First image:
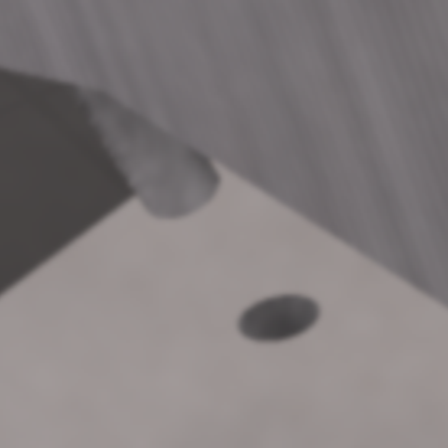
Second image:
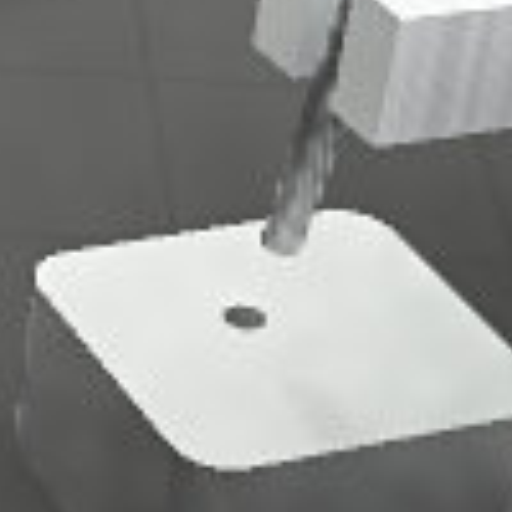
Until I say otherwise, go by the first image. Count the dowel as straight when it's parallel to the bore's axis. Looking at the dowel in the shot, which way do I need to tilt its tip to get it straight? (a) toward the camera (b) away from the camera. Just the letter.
a
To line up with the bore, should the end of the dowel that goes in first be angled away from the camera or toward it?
toward
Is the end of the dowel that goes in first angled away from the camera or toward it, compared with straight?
away
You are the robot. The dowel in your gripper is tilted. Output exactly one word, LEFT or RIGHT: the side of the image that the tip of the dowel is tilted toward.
RIGHT
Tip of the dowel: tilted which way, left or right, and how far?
9° to the right
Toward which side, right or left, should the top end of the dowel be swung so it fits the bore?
right
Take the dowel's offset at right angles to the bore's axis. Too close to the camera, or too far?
Too close.
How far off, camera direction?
2 mm too close to the camera.
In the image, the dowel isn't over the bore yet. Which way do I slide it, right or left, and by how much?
Right, 2 mm
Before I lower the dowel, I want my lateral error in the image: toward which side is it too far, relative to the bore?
The left.
